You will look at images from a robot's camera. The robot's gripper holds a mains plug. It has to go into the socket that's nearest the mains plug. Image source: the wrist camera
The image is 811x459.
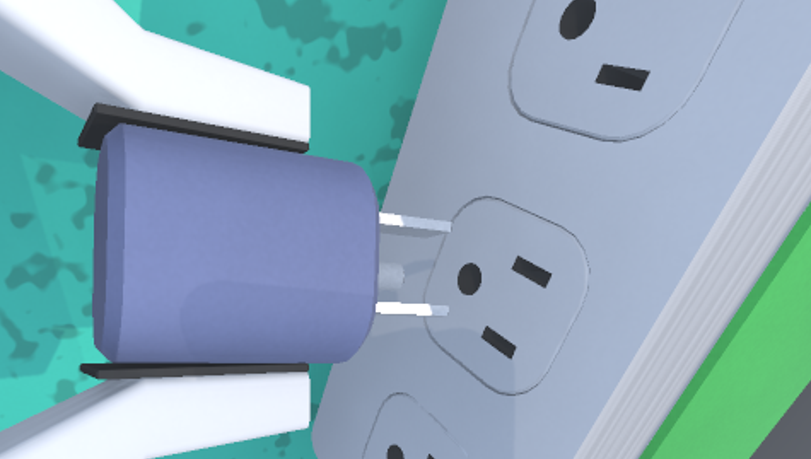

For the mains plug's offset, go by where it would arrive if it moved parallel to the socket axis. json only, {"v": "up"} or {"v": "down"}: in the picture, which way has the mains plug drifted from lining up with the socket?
{"v": "up"}
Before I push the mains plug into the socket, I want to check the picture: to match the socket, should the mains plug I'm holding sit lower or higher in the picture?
lower
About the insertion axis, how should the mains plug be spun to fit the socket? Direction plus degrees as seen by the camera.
CW 29.1°
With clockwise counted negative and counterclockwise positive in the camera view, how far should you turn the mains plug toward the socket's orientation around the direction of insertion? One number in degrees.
-29.1°
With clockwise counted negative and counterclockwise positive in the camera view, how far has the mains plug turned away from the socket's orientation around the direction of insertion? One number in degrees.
+29.1°
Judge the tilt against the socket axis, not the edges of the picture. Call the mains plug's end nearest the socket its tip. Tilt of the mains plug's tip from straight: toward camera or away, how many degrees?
Toward, 5.6°
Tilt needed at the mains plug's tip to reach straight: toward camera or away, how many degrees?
Away, 5.6°
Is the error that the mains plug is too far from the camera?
Yes
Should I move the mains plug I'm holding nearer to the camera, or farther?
I should move it nearer.
